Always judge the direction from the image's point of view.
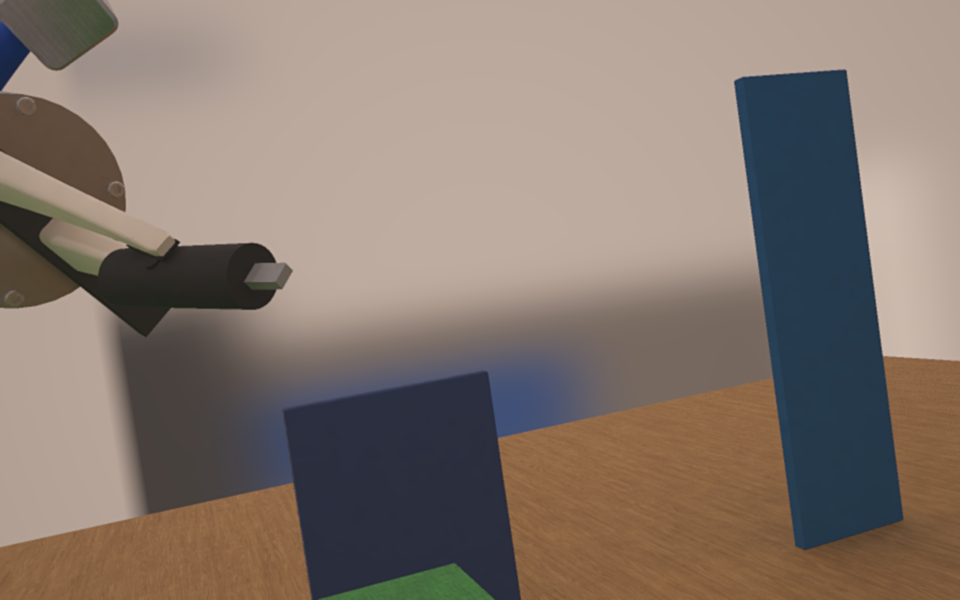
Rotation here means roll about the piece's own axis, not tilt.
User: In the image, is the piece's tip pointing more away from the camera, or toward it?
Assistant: toward
